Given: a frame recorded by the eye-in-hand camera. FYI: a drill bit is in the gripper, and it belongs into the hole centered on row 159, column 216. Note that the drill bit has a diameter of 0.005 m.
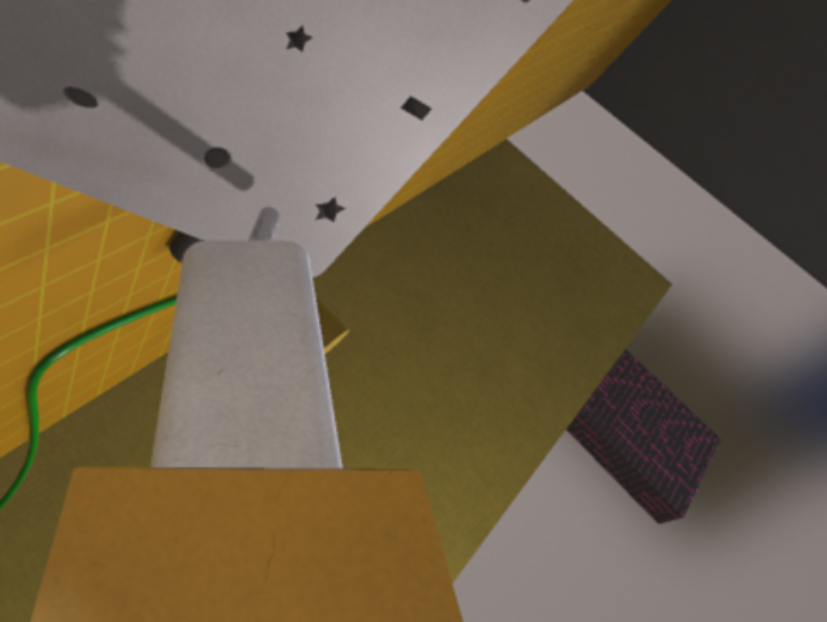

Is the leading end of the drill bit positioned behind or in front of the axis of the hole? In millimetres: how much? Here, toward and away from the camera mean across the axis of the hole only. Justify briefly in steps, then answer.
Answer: Leading end at (269, 215), hole at (216, 159)
Gap along the axis ≈ 5.9 mm
Pushed straight in, it lands at (266, 200)
Its miss has a component of 49.4 px away from the viewer
Scale that way ≈ 3.43 px/mm
Offset = 49.4 / 3.43 = 14.4 mm
Answer: Behind, 14.4 mm

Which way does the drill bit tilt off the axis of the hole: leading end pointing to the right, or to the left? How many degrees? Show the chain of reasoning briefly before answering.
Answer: Leading end at (269, 215)
10 mm back along its center line: (261, 236)
If it were straight, that would be at (276, 242)
The difference has a component of 13.4 px to the left
At about 4.46 px/mm, that's 13.4 / 4.46 = 3.0 mm
Its rear end leans asin(3.0 / 10) = 17° that way, so its leading end points to the right
Answer: Right, 17 degrees

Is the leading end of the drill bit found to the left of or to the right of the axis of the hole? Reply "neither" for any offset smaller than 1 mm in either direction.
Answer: Right

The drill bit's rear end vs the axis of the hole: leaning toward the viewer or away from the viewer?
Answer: Toward

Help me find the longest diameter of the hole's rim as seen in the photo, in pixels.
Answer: 25 px

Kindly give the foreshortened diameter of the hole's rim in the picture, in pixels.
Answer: 21 px

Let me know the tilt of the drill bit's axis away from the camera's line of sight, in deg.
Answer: 31 degrees

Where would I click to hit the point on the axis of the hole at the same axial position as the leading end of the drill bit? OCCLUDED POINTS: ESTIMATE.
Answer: (218, 174)
